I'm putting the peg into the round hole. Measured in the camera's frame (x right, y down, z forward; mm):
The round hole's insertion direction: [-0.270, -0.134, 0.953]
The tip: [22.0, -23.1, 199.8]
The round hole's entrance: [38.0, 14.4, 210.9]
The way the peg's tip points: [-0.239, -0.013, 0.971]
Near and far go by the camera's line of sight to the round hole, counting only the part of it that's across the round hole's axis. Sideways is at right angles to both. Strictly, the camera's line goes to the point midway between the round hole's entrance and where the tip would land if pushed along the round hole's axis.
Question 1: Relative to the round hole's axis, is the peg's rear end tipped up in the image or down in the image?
Up
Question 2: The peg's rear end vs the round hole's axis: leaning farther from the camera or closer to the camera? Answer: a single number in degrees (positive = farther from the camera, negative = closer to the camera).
-4
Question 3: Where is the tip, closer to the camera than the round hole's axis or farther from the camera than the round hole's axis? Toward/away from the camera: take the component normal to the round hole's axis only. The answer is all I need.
Closer
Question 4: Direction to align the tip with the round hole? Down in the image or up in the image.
Down
